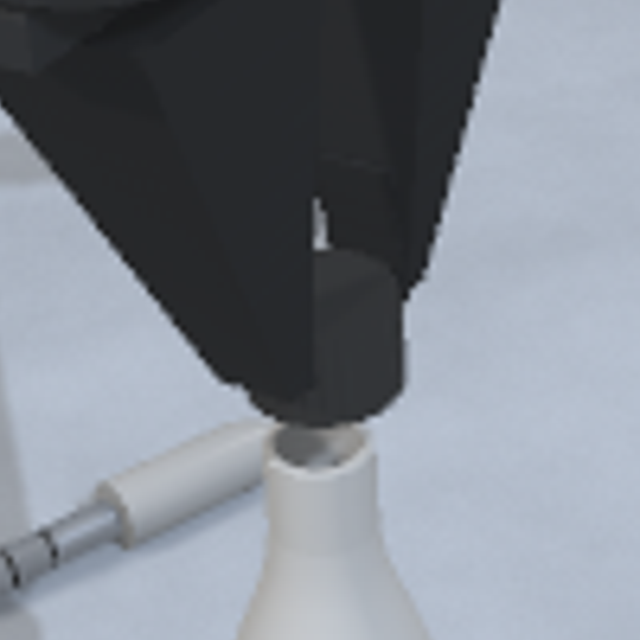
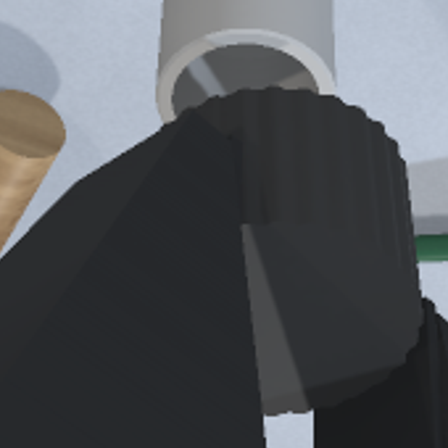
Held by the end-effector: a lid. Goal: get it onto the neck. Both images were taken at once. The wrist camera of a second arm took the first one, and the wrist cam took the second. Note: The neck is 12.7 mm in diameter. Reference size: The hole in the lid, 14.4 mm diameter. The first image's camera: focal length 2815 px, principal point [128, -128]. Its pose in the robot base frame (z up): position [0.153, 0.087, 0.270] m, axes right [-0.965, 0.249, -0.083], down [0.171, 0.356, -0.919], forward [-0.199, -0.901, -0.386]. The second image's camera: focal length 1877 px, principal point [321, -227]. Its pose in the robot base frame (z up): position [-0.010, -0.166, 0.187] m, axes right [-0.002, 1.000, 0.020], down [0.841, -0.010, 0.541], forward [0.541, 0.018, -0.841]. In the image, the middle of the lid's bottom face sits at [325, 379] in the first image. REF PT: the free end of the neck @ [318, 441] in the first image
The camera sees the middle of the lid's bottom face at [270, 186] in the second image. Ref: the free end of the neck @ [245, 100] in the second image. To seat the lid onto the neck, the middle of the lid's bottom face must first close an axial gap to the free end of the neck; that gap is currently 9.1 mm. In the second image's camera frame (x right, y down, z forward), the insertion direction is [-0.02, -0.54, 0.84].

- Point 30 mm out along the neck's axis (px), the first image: [302, 208]
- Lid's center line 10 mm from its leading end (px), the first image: [318, 303]
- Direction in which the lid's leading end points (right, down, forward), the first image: [0.11, 0.90, 0.42]
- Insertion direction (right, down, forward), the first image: [0.08, 0.92, 0.39]
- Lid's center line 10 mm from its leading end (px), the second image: [275, 307]
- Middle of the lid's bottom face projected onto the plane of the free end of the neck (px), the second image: [270, 91]
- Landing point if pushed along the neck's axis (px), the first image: [329, 448]

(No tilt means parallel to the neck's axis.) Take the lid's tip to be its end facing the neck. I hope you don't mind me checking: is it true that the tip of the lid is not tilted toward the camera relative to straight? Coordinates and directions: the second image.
No

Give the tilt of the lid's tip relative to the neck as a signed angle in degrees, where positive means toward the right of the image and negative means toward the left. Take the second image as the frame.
-2°

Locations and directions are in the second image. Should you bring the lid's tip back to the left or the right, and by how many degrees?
The right, 2°

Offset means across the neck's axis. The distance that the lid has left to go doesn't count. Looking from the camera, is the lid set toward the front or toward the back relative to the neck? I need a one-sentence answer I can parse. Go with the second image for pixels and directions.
It is set toward the front.

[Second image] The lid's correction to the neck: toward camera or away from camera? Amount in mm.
Away from camera, 1 mm.

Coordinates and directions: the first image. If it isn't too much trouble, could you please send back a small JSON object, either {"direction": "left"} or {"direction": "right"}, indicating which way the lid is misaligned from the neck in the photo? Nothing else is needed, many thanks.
{"direction": "right"}

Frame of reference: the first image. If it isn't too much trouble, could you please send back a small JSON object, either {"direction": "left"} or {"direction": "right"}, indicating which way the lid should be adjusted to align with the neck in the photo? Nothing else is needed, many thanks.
{"direction": "left"}
